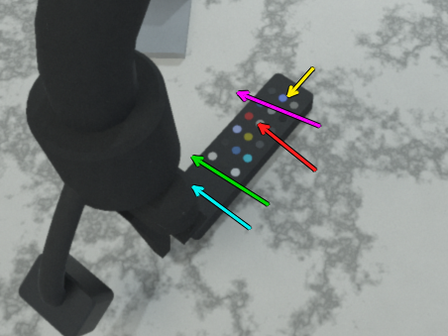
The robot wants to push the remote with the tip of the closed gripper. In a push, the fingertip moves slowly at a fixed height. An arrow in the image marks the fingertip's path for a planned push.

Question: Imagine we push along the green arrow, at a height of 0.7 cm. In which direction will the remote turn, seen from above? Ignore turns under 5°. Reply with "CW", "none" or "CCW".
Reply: CW
